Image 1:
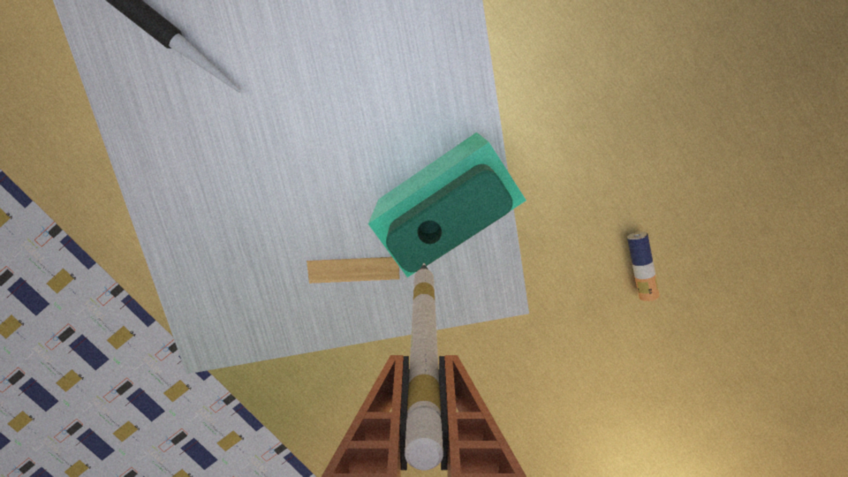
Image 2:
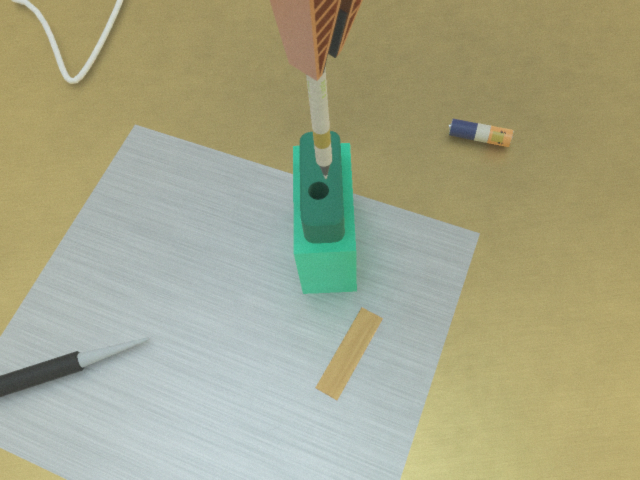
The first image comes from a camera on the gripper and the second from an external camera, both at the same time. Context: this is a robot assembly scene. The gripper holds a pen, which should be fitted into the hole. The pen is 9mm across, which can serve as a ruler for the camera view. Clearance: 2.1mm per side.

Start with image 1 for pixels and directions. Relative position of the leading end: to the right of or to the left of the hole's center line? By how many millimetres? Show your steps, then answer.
Leading end at (423, 264), hole at (429, 232)
Gap along the axis ≈ 26.7 mm
Pushed straight in, it lands at (423, 248)
Its miss has a component of 6.0 px to the left
Scale that way ≈ 1.85 px/mm
Offset = 6.0 / 1.85 = 3.2 mm
So: Left, 3.2 mm
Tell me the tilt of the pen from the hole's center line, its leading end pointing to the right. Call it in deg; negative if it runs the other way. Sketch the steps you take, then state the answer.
Leading end at (423, 264)
50 mm back along its center line: (423, 304)
If it were straight, that would be at (423, 304)
The difference has a component of 0.0 px to the right
At about 2.5 px/mm, that's 0.0 / 2.5 = 0.0 mm
Its tail end leans asin(0.0 / 50) = 0° that way
So: 0
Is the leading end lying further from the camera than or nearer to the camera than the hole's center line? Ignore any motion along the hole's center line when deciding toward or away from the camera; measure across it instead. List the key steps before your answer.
Image 1: leading end at (423, 264), hole at (429, 232)
Image 2: leading end at (325, 178), hole at (318, 190)
Let g be the gap along the axis, d the offset away from image 1's camera, and s the offset to the right in image 1
s ≈ -3.2 mm
In image 1 it looks 15.6 mm out along the axis: 0.26 g + 0.96 d + 0.02 s = 15.6
In image 2 it looks 6.7 mm out along the axis: 0.51 g - 0.53 d + 0.68 s = 6.7
Solving: g = 26.8 mm, d = 9.1 mm
So: Further
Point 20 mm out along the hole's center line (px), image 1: (430, 242)
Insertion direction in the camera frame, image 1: [0.00, -0.27, 0.96]
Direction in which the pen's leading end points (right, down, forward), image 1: [0.00, -0.27, 0.96]
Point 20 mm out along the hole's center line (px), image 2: (316, 173)
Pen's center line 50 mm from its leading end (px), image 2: (320, 127)
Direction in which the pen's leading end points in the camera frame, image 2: [0.07, 0.44, 0.89]
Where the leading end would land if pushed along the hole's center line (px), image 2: (327, 200)
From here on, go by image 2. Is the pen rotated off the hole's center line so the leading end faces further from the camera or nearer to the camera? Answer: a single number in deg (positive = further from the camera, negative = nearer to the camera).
0
